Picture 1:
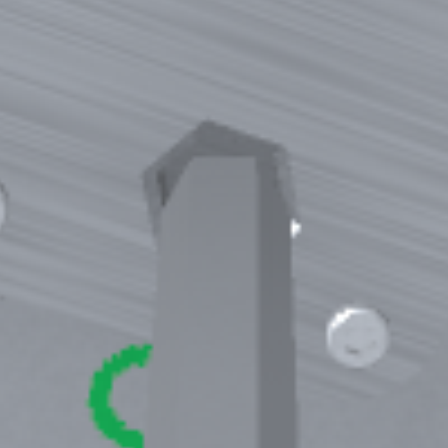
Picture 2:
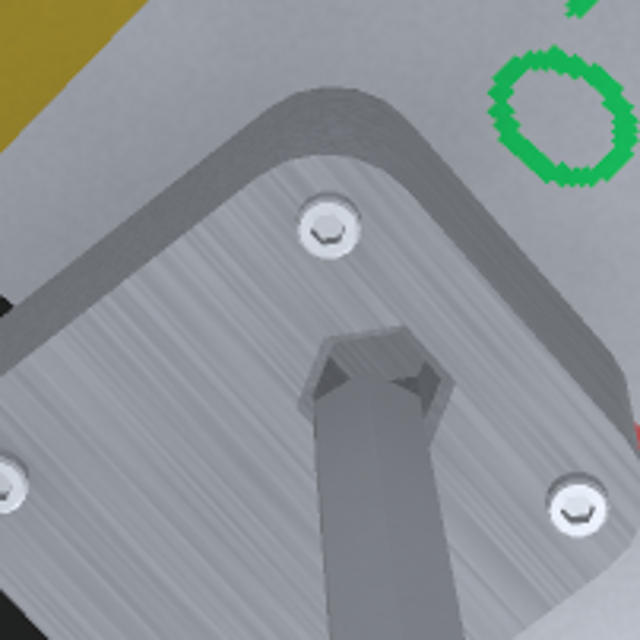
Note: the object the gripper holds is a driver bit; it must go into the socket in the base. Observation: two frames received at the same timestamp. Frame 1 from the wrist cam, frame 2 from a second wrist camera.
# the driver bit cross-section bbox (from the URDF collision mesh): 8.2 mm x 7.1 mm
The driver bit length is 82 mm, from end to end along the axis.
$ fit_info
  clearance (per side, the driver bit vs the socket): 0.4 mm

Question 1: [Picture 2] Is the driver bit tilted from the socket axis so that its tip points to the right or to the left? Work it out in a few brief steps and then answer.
Tip at [366, 424]
20 mm back along its center line: [385, 564]
If it were straight, that would be at [359, 587]
The difference has a component of 24.6 px to the right
At about 16.95 px/mm, that's 24.6 / 16.95 = 1.5 mm
Its back end leans asin(1.5 / 20) = 4° that way, so its tip points to the left
So: left
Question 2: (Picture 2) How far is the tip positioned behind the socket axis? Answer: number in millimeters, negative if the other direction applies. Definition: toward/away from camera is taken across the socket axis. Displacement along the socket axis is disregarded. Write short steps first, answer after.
Picture 2: tip at [366, 424], socket at [375, 395]
Picture 1: tip at [225, 205], socket at [221, 200]
Let g be the gap along the axis, d the offset away from picture 2's camera, and s the offset to the right in picture 2
s ≈ -0.5 mm
In picture 2 it looks 1.9 mm out along the axis: 0.46 g + 0.89 d = 1.9
In picture 1 it looks 0.3 mm out along the axis: 0.3 g - 0.86 d + 0.4 s = 0.3
Solving: g = 3.1 mm, d = 0.5 mm
So: +0.5
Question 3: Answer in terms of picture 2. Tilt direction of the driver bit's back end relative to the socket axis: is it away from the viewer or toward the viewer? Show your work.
Tip at [366, 424]
20 mm back along its center line: [385, 564]
If it were straight, that would be at [359, 587]
The difference has a component of 22.8 px toward the viewer
At about 15.27 px/mm, that's 22.8 / 15.27 = 1.5 mm
Its back end leans asin(1.5 / 20) = 4° that way, so its tip points away from the viewer
So: toward
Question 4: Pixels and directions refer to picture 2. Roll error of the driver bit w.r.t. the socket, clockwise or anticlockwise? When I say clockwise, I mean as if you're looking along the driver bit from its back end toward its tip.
anticlockwise
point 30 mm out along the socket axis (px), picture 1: [231, 369]
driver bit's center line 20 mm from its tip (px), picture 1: [223, 346]
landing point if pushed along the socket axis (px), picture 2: [367, 401]
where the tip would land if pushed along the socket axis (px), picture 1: [224, 190]
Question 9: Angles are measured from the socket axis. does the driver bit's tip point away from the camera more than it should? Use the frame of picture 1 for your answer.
no
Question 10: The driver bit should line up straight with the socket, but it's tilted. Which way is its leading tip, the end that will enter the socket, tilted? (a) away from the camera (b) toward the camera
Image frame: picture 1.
b
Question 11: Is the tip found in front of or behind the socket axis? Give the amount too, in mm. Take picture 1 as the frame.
0.7 mm in front
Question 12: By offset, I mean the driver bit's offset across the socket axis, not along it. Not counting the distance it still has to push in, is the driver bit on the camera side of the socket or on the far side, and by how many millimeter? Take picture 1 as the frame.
On the camera side, 0.7 mm.
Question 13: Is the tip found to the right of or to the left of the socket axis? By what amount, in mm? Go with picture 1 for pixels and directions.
0.3 mm right
